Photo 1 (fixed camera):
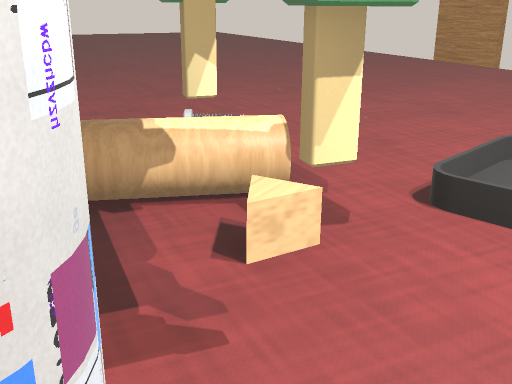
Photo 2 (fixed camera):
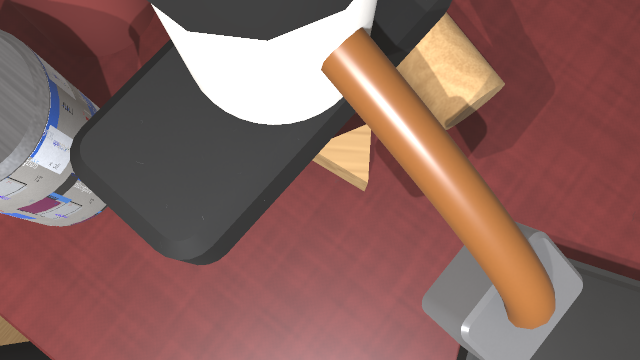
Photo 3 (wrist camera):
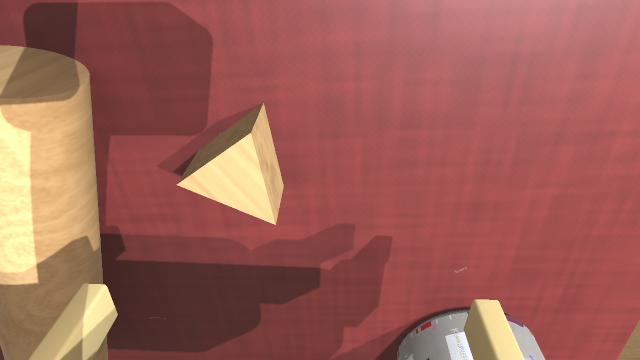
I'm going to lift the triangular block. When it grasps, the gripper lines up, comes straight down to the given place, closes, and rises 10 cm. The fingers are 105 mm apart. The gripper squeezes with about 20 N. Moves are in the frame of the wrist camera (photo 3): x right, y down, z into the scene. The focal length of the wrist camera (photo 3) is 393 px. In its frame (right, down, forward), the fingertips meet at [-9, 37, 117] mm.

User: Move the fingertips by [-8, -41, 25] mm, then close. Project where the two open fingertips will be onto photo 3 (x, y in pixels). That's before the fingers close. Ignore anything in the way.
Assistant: [128, 164] and [418, 174]

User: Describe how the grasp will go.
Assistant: It's held firmly, and lifts cleanly.
